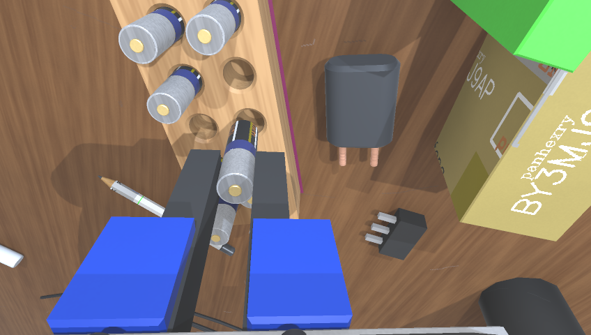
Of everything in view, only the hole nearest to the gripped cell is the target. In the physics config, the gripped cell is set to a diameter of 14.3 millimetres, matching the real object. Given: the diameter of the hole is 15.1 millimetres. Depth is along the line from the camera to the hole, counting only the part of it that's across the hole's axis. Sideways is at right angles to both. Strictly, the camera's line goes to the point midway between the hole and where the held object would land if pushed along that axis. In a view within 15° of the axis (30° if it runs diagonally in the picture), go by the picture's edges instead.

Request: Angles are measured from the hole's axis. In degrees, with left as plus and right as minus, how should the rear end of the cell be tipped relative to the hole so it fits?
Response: +4°
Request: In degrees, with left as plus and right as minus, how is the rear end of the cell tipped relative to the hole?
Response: -4°
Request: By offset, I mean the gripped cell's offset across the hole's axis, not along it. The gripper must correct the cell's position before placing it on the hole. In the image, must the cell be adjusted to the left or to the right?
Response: To the right
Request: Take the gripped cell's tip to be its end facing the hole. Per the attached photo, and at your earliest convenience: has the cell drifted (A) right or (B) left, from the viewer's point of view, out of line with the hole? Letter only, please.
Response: B
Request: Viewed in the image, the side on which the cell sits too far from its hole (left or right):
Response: Left
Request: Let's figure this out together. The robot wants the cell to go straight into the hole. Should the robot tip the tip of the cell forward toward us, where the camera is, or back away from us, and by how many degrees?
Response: Forward toward us, 7 degrees.
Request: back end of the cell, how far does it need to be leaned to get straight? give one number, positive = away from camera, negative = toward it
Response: +7°
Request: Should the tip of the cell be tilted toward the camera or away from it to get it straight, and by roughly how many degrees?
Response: Toward the camera, 7°
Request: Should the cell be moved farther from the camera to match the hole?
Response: No
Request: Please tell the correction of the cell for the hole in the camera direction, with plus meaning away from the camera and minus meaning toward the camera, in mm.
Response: -1.2 mm
